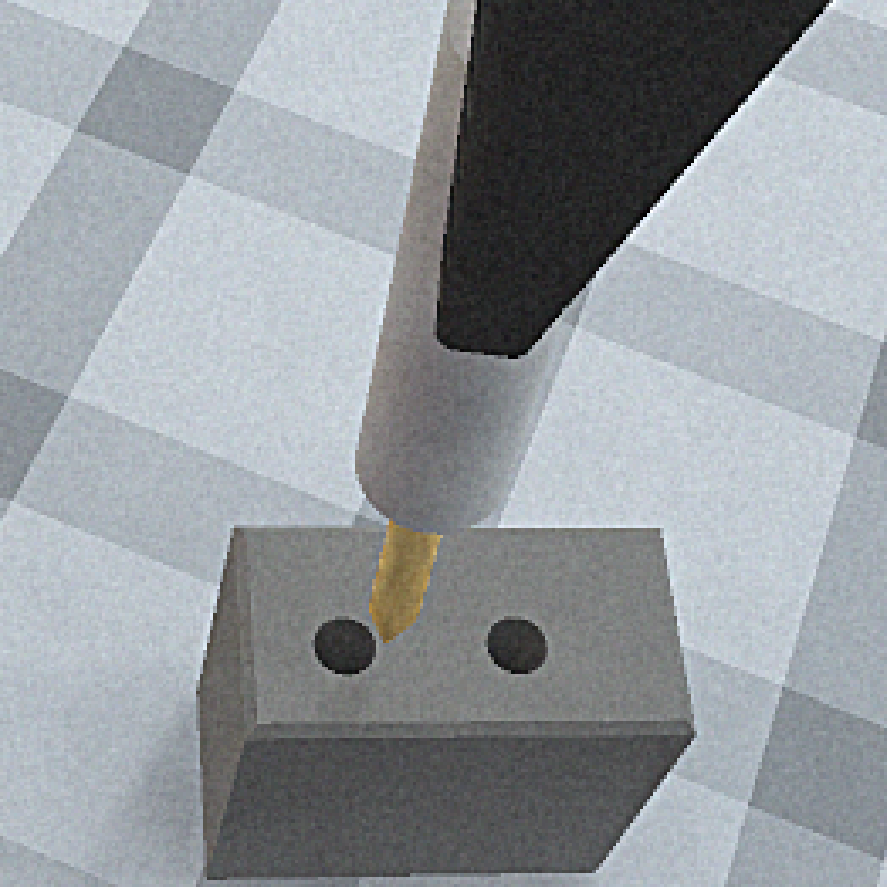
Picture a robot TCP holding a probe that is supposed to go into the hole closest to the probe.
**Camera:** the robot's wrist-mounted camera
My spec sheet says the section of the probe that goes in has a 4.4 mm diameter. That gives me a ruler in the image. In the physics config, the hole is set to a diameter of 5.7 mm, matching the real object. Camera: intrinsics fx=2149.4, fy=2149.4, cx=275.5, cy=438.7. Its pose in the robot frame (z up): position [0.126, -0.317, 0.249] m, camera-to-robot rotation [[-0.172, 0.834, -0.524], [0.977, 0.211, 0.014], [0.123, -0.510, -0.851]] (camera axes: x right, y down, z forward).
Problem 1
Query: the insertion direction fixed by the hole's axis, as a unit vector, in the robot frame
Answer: [0.00, 0.00, -1.00]
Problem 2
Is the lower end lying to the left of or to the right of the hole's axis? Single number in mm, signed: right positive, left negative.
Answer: 3
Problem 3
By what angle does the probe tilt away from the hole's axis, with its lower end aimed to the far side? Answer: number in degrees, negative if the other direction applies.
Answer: 1.2
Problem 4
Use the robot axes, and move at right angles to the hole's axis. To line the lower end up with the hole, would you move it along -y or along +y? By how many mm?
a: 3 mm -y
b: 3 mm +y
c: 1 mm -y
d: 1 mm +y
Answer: a
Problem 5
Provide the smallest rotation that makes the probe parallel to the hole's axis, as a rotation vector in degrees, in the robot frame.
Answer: [-3, -1, 0]
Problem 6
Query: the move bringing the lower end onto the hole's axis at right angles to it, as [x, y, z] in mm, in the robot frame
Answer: [0.2, -3.3, 0.0]
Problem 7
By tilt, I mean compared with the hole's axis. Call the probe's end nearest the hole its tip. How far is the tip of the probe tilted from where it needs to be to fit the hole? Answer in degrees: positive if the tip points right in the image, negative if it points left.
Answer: +2.8°
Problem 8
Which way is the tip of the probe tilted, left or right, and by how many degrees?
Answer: Right, 2.8 degrees
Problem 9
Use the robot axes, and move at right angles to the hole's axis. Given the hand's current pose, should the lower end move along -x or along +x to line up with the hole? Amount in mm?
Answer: 0 mm
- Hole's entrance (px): (345, 646)
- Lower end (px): (385, 640)
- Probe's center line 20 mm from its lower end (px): (413, 534)
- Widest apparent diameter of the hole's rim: 63 px
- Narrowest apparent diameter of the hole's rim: 56 px
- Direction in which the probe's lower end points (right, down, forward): [-0.07, 0.51, 0.86]
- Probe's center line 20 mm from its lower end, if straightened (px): (426, 534)
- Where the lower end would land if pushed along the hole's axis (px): (380, 652)
